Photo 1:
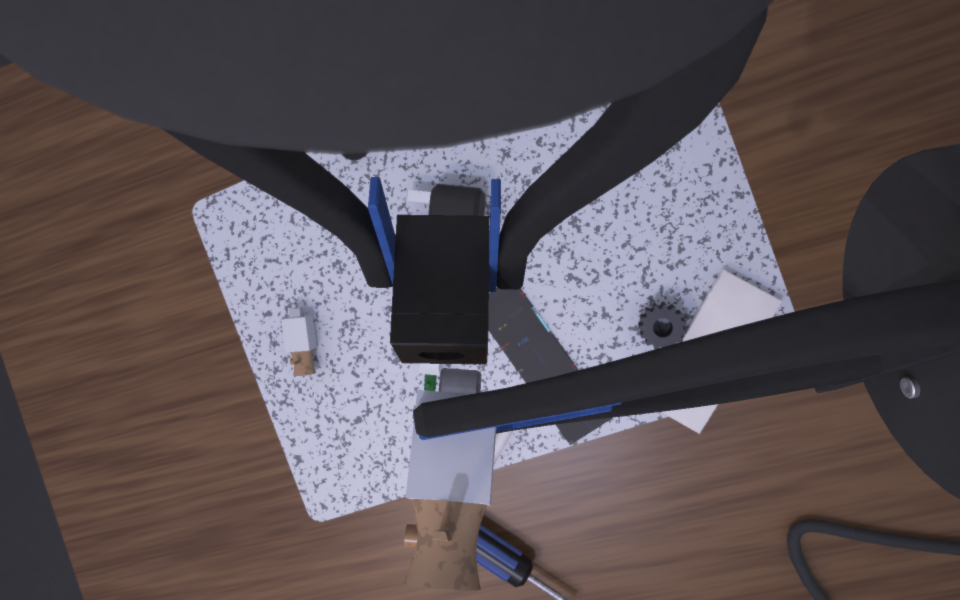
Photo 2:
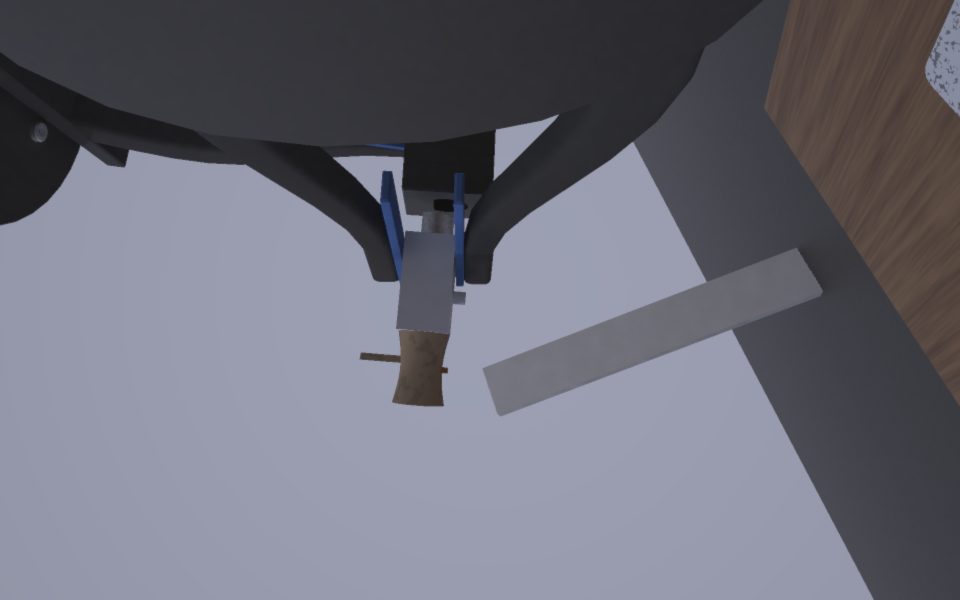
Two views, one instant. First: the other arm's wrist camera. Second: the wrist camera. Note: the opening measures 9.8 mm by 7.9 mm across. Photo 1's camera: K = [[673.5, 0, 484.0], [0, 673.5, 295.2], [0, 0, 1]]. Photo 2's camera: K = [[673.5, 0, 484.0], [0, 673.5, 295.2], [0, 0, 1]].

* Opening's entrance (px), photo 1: [441, 355]
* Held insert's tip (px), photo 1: [461, 371]
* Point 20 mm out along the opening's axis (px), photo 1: [438, 451]
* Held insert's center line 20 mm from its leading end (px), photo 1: [452, 470]
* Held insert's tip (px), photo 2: [435, 216]
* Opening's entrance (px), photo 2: [446, 205]
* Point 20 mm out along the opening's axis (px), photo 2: [442, 292]
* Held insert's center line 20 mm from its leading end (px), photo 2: [426, 306]
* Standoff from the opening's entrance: 3.9 mm
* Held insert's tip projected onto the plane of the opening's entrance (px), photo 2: [436, 199]
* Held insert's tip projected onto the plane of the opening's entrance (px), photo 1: [461, 353]
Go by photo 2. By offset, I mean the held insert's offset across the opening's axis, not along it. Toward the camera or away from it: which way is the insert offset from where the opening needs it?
Toward
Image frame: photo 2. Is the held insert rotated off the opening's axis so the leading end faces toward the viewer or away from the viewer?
Toward
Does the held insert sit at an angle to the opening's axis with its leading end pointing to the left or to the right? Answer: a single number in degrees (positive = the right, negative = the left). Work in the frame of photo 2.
2
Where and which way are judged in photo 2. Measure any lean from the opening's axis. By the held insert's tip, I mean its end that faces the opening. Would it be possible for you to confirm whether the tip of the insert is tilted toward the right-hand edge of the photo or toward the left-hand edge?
It is tilted toward the right-hand edge.
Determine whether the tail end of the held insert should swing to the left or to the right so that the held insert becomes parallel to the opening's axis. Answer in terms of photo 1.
Right
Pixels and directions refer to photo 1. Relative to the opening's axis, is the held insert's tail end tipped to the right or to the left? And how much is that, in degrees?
4° left
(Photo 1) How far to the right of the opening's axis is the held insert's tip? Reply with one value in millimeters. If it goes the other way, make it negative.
4.2
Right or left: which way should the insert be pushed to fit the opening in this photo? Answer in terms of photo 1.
It should be pushed to the left.
